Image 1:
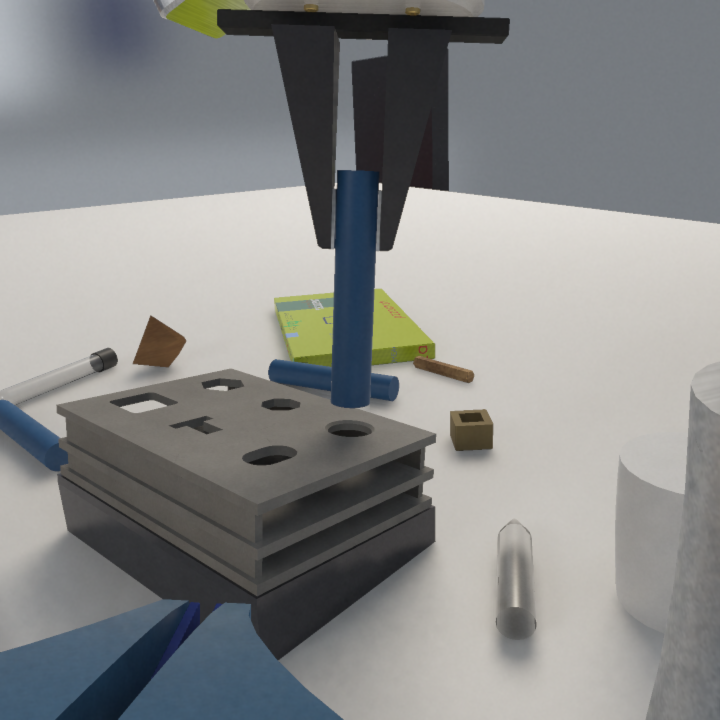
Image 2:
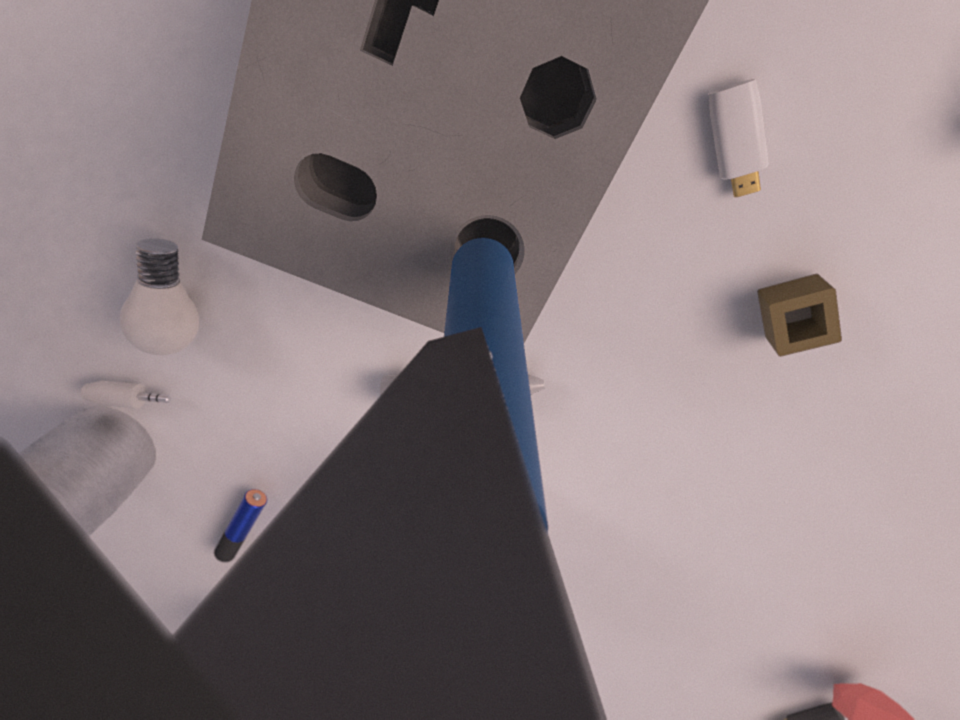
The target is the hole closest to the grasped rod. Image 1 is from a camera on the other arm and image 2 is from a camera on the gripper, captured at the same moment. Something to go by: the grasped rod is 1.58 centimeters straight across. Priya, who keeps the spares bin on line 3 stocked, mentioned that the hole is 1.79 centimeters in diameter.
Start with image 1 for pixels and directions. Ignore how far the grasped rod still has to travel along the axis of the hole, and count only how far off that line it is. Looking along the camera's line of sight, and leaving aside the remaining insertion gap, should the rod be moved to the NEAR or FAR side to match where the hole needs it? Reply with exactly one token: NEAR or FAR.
FAR
